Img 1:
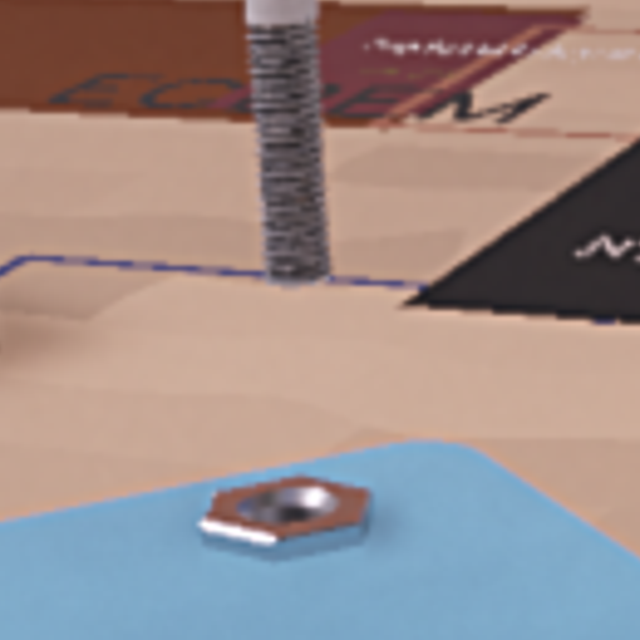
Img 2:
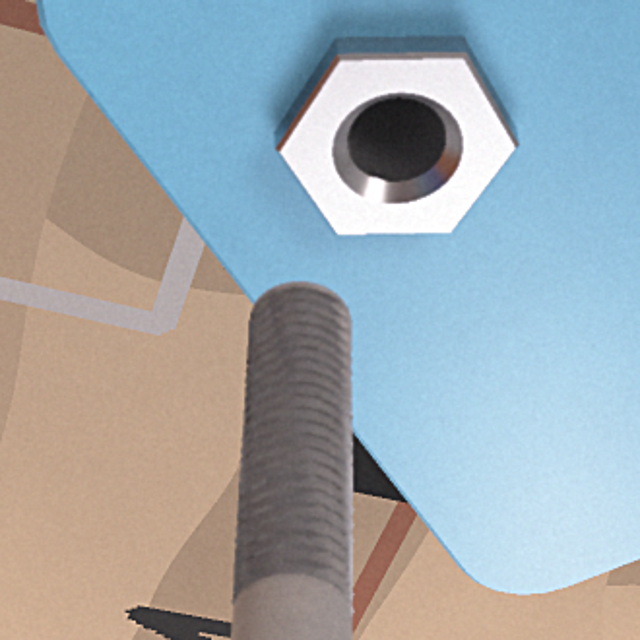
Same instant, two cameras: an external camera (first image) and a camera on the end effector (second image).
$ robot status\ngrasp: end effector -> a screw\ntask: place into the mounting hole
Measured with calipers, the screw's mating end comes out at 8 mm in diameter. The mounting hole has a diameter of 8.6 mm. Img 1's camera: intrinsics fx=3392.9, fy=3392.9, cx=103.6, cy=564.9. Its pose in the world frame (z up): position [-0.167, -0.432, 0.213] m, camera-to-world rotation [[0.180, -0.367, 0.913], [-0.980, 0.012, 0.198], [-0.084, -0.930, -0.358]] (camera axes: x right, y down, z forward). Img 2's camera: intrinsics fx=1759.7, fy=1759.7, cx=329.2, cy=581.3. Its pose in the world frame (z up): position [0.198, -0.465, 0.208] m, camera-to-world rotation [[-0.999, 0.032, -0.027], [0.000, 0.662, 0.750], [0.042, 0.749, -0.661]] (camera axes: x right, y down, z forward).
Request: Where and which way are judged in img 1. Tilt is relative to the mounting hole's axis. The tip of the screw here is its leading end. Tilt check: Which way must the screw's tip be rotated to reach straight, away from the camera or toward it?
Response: The tip must be rotated 2.8° away from the camera.
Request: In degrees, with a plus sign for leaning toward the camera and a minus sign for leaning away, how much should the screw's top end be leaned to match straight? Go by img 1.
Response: +2.8°
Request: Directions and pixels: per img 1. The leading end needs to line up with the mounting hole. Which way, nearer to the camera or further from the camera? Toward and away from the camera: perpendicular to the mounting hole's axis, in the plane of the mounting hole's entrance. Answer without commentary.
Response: Nearer
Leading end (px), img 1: (297, 279)
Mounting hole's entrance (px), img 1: (287, 505)
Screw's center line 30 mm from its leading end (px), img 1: (281, 12)
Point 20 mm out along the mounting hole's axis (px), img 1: (275, 335)
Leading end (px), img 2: (300, 319)
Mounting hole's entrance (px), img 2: (397, 150)
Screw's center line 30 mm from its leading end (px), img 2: (292, 622)
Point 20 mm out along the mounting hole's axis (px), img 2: (415, 300)
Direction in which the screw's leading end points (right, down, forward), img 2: [0.01, -0.75, 0.66]
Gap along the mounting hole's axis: 23.7 mm
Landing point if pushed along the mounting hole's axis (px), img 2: (291, 137)
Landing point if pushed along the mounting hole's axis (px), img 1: (310, 477)
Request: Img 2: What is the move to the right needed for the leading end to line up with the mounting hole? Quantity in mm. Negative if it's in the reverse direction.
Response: 8.9
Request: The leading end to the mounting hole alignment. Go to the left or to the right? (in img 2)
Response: Right
